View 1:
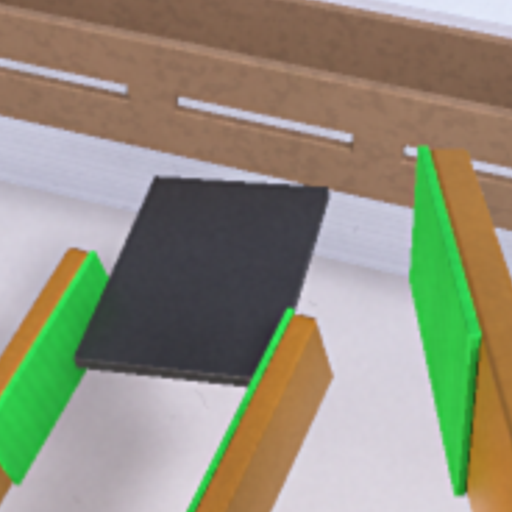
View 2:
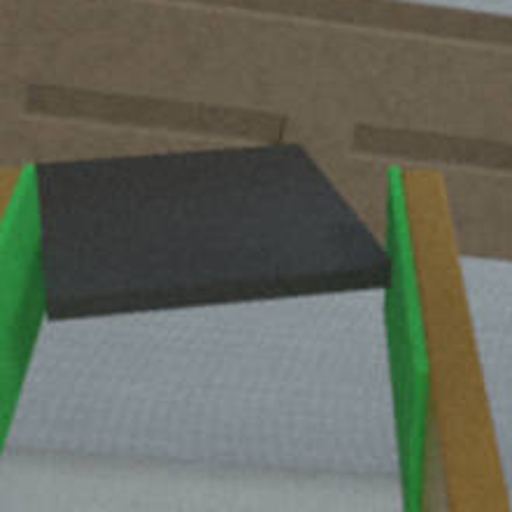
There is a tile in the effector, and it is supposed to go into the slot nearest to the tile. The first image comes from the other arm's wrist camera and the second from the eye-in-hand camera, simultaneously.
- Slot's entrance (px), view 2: (157, 117)
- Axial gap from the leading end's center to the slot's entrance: 14 mm
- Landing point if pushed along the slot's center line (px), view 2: (159, 118)
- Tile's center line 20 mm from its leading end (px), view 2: (191, 216)
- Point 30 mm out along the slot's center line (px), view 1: (212, 255)
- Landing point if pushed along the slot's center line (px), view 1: (263, 124)
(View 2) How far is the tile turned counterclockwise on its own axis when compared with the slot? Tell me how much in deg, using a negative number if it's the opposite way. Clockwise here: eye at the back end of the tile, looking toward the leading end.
11
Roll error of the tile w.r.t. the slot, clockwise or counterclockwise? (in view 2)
Counterclockwise
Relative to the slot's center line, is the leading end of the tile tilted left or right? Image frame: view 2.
Left
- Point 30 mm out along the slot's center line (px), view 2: (176, 217)
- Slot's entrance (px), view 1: (261, 123)
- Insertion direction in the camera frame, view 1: [0.29, -0.72, 0.63]
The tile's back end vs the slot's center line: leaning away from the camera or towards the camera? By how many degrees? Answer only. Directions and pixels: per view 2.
6 deg towards
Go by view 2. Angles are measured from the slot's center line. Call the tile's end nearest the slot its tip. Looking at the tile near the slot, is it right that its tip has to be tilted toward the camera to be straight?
Yes
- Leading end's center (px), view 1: (240, 185)
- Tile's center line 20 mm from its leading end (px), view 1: (209, 270)
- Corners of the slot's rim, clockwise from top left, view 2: (28, 86), (286, 117), (280, 146), (24, 116)
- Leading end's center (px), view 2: (168, 162)
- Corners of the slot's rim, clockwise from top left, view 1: (174, 97), (351, 135), (350, 150), (175, 112)
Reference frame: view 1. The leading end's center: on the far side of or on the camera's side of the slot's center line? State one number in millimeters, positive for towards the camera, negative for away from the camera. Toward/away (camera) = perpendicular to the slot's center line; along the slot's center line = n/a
0
